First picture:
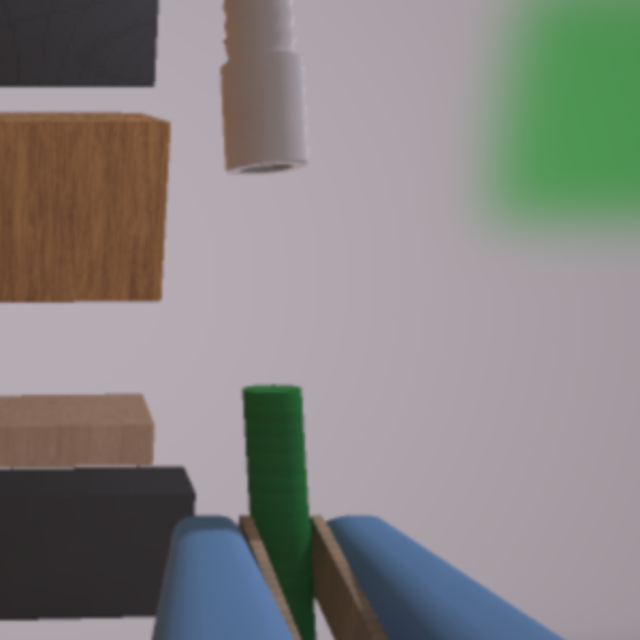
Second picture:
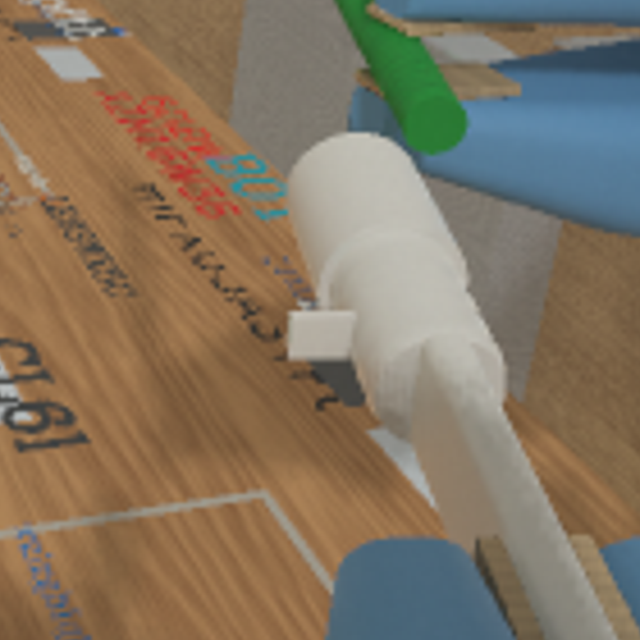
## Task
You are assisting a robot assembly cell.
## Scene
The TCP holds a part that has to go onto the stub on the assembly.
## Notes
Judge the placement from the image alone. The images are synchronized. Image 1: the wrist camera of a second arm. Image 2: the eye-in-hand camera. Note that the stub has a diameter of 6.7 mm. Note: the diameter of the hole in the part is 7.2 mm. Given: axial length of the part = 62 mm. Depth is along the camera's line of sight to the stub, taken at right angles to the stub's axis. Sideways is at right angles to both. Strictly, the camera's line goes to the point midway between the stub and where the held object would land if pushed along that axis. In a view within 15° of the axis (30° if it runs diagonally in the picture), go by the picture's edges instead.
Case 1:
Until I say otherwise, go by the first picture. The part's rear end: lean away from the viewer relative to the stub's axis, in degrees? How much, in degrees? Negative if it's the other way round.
-1
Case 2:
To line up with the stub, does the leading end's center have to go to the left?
yes
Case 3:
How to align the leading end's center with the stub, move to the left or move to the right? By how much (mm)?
left, 0.9 mm
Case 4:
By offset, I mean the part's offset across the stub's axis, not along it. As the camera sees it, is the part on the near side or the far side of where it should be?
the far side
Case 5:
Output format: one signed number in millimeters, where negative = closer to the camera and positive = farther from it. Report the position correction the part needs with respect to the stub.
-17.1
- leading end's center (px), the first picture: (266, 169)
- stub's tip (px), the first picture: (271, 388)
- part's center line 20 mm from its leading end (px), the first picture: (258, 27)
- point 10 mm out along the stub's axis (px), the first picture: (266, 303)
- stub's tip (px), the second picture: (435, 125)
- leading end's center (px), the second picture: (351, 191)
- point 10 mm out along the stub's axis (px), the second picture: (461, 171)
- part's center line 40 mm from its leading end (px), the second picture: (494, 515)
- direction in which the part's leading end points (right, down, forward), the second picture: [-0.03, -0.39, 0.92]
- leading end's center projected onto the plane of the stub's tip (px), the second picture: (294, 55)
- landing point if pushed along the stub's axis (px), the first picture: (278, 370)
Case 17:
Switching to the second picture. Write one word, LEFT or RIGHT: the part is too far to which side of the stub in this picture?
LEFT
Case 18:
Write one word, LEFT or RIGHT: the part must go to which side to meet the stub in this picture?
RIGHT
